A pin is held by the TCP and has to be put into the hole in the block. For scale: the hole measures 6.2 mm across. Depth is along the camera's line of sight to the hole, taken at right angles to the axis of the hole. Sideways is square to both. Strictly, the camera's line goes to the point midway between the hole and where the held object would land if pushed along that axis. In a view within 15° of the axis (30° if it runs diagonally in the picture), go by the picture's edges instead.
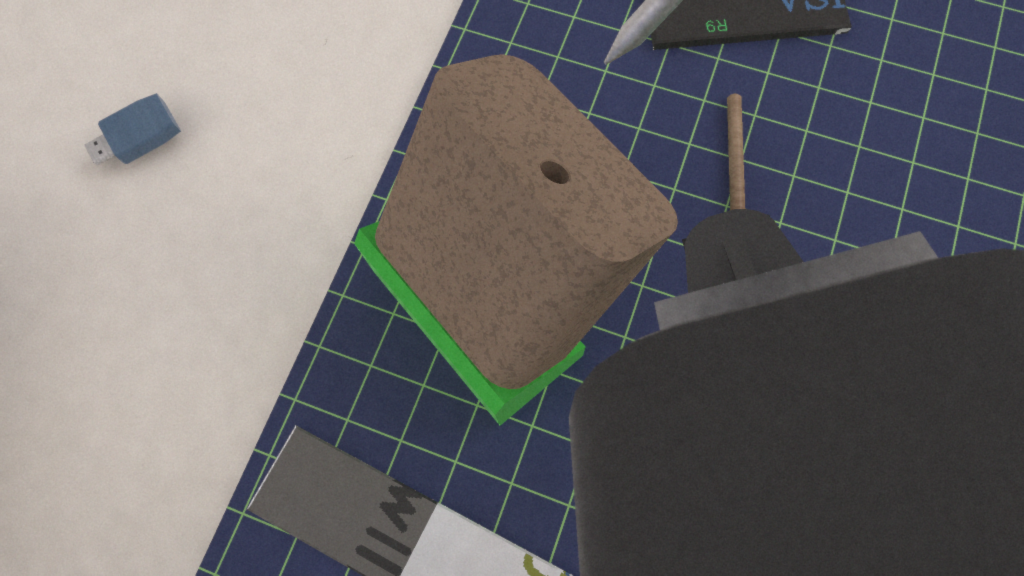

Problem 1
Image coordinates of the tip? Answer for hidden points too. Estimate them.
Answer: (605, 63)
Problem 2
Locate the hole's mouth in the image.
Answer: (555, 171)
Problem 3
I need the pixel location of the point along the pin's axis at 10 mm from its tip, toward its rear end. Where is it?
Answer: (646, 18)
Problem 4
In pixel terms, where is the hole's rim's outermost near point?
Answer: (550, 179)
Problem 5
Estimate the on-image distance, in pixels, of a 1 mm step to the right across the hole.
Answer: 5.0
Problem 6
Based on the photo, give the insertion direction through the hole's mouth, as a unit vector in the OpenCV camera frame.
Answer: [-0.38, 0.58, 0.72]
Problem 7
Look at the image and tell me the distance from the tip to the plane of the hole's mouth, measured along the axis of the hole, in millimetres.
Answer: 25.9 mm
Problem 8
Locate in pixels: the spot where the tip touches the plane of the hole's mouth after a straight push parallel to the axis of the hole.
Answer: (542, 170)
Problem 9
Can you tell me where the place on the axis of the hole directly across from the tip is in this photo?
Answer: (620, 65)
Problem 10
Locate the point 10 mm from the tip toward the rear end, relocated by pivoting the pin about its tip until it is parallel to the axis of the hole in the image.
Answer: (635, 12)
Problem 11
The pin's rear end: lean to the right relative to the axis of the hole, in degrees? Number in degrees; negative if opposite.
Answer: 12
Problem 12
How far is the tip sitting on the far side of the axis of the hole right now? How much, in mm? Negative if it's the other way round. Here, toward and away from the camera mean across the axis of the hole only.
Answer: -2.0
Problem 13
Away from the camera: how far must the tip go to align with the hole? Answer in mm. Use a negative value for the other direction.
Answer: 2.0
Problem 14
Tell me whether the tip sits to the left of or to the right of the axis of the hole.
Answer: left
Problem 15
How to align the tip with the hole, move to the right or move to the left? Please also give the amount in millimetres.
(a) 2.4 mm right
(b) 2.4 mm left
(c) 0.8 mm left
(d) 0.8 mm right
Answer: a
